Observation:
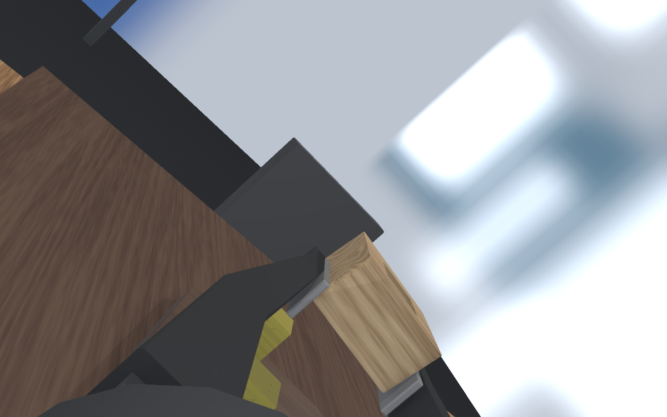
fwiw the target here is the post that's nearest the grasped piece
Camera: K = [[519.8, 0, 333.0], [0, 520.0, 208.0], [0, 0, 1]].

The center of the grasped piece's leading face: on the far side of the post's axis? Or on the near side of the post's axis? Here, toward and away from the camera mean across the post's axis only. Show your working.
Leading end at (346, 323), post at (262, 378)
Gap along the axis ≈ 32.8 mm
Pushed straight on, it lands at (273, 386)
Its miss has a component of 3.5 px to the far side
Scale that way ≈ 1.26 px/mm
Offset = 3.5 / 1.26 = 2.8 mm
Final answer: far side

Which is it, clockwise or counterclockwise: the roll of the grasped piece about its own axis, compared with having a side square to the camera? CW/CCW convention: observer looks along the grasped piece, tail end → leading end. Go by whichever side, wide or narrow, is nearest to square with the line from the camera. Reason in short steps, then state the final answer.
Across its leading end, its midline runs from (313, 279) to (379, 367)
Square to the camera, that would run from (316, 276) to (378, 373)
So it's rolled about 19° counterclockwise
Final answer: counterclockwise

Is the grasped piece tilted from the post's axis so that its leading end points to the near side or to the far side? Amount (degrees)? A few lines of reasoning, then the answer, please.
If it were straight, the grasped piece would be seen about 77° from end-on
It's seen about 78° from end-on
Its tail end leans 78 - 77 = 1° to the far side, so its leading end points to the near side
Final answer: near side, 1 deg

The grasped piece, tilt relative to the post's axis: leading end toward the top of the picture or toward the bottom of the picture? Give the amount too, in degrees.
up, 6 deg

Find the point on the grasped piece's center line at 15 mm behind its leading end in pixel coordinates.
(384, 298)

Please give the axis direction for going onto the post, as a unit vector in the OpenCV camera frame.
[-0.74, 0.66, 0.11]

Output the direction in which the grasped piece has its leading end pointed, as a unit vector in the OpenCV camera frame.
[-0.81, 0.57, 0.10]

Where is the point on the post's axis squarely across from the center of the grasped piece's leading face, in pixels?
(336, 314)

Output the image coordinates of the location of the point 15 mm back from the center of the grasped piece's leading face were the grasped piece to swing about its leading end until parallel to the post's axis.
(381, 294)
